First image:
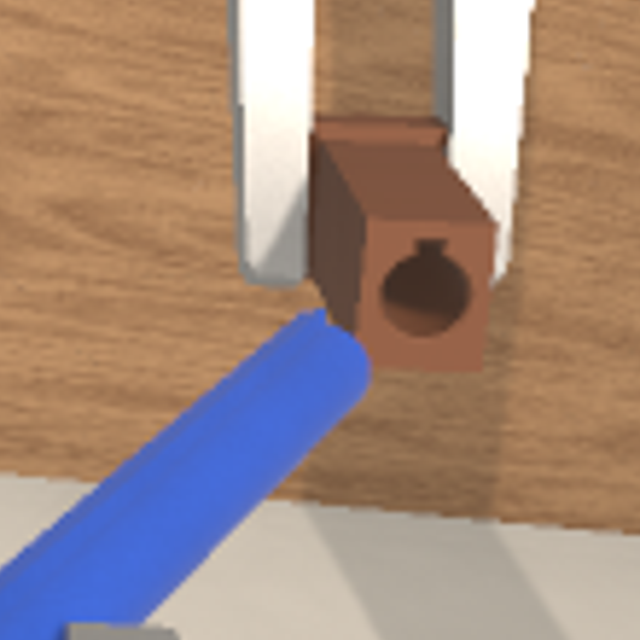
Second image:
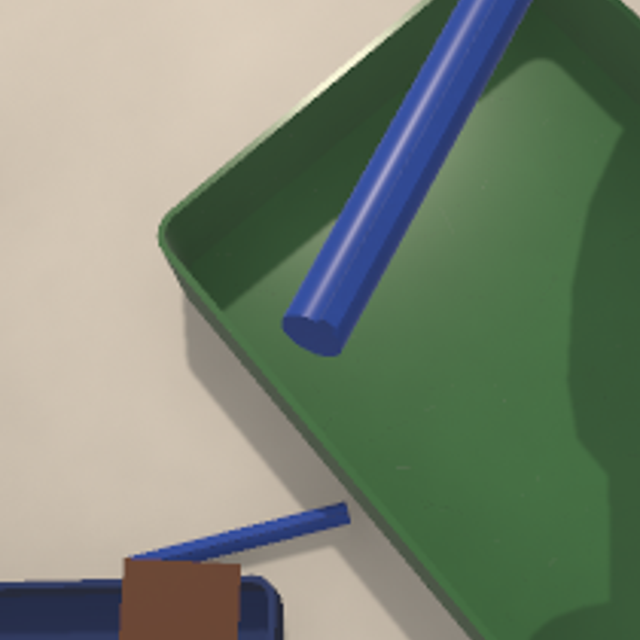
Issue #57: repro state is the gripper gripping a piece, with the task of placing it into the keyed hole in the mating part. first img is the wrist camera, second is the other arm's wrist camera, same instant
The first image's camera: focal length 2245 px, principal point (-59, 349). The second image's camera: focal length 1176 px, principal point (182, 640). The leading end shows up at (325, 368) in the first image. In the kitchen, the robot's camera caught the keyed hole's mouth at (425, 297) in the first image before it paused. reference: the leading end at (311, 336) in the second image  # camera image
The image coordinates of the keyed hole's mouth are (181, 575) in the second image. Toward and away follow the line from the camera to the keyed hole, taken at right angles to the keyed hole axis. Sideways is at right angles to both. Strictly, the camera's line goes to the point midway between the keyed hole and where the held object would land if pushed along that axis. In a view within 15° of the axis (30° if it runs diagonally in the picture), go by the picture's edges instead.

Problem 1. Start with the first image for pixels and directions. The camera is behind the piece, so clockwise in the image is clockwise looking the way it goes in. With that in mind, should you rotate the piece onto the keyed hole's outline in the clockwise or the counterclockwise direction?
Rotate it in the clockwise direction.
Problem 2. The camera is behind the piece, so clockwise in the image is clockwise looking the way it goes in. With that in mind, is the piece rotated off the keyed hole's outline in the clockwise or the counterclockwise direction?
It's rotated off in the counterclockwise direction.
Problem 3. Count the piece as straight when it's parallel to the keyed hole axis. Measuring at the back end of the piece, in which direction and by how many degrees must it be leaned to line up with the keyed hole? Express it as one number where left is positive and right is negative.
-22°
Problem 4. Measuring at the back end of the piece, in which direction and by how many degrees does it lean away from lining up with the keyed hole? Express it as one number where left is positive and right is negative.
+22°
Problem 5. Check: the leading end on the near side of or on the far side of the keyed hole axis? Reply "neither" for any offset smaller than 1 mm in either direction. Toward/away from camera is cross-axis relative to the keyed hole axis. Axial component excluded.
near side
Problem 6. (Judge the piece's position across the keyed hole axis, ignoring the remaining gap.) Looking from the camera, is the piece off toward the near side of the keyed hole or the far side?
Near side
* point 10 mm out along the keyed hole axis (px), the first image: (444, 328)
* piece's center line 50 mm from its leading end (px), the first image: (89, 592)
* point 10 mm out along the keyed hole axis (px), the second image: (185, 490)
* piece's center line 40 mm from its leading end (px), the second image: (460, 64)
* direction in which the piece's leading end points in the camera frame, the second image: [-0.47, 0.87, -0.16]
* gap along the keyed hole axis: 28.6 mm
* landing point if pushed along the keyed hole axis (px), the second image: (303, 578)
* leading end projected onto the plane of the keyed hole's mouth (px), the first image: (285, 272)
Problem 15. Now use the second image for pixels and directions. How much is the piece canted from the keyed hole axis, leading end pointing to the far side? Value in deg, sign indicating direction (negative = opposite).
-3
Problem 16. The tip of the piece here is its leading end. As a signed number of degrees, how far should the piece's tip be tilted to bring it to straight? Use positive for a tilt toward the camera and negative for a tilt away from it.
-3°
